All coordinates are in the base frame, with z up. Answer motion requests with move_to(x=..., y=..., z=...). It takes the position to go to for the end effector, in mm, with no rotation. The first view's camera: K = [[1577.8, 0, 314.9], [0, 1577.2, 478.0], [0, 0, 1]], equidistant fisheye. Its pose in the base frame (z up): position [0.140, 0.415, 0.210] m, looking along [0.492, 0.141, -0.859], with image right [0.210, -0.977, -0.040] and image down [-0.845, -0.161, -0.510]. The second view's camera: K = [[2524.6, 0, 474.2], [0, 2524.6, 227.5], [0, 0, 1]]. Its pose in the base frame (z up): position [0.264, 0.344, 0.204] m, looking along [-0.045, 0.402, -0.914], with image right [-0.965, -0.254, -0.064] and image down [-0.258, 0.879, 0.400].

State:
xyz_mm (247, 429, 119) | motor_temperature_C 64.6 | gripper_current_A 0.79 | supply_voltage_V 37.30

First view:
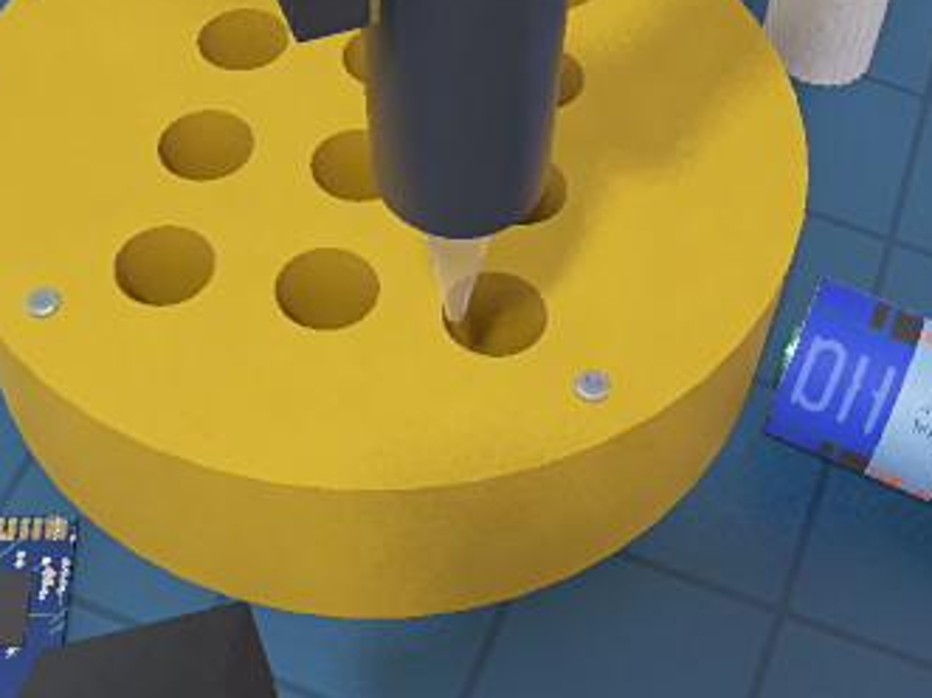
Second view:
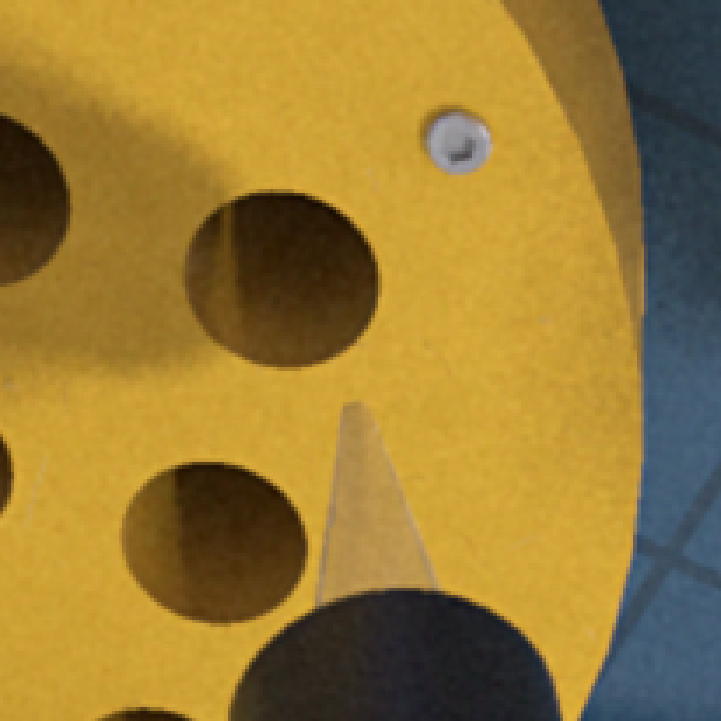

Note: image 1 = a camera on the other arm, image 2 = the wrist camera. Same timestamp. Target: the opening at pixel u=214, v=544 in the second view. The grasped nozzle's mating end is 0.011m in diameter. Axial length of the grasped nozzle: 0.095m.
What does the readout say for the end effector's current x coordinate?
247 mm
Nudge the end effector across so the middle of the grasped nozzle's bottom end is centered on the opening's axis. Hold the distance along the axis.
move_to(x=255, y=448, z=119)
